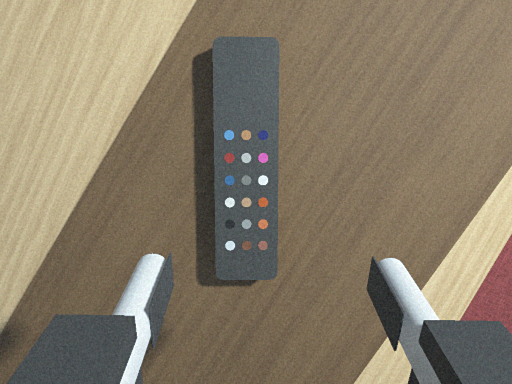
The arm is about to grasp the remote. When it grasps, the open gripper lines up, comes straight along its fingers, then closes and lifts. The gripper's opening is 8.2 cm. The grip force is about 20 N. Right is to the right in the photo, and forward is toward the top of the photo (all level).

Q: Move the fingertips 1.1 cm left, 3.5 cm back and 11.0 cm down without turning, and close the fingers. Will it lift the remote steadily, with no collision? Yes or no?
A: No

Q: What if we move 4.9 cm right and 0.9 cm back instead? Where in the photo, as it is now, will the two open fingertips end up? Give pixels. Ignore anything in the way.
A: (289, 290) and (482, 293)

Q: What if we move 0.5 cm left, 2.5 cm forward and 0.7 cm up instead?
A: (154, 215) and (364, 219)

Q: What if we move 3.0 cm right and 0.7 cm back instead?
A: (244, 286) and (438, 289)

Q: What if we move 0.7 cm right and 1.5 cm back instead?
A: (191, 302) and (384, 305)
